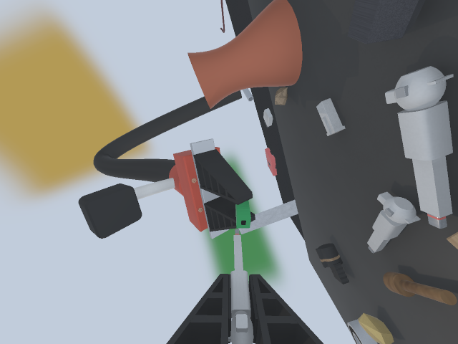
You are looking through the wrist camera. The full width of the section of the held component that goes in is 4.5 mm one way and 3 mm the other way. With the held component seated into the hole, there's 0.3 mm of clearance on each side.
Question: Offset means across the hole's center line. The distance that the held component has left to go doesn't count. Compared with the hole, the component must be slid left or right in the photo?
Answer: Right
